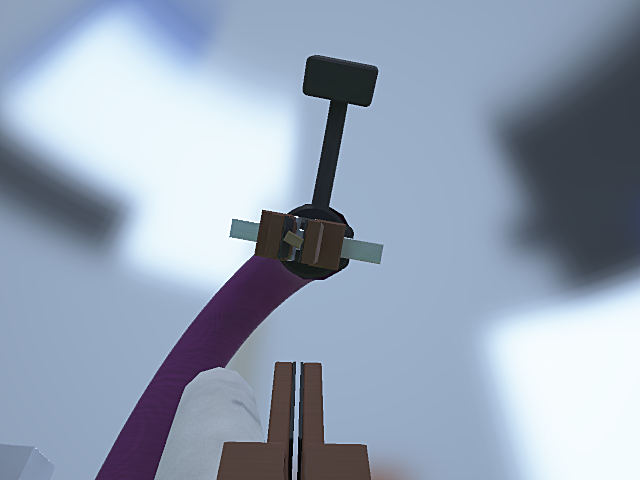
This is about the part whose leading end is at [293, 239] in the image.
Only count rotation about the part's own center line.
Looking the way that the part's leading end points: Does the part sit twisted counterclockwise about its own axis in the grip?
yes
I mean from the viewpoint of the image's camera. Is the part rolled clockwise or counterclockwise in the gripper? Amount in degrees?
clockwise, 20°
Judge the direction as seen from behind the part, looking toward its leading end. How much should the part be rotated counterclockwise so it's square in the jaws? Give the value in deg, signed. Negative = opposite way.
-20
